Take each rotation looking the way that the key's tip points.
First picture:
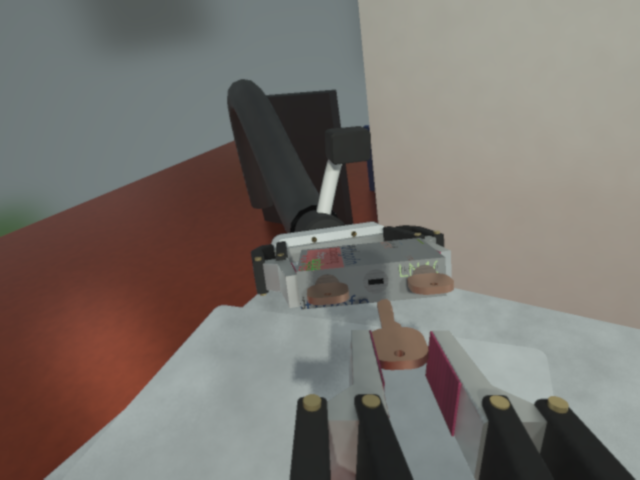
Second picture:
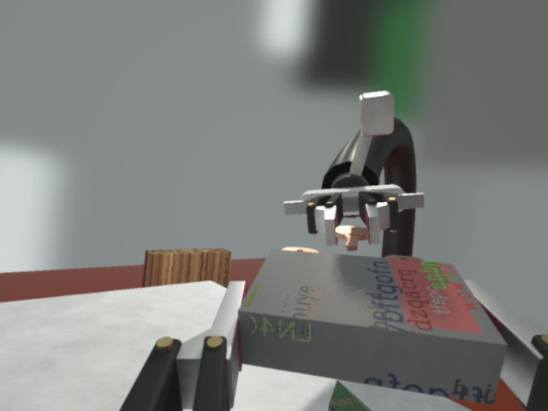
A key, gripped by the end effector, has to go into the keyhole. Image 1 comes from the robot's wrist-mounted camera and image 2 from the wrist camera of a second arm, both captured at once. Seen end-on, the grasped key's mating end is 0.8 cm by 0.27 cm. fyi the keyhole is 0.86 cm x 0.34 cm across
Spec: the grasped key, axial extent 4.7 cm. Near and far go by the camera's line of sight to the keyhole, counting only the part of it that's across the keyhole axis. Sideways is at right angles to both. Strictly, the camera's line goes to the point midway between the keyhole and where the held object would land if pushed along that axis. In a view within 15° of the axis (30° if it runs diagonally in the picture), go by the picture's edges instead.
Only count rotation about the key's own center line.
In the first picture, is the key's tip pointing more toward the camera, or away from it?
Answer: away
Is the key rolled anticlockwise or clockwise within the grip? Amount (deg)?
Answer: anticlockwise, 6°
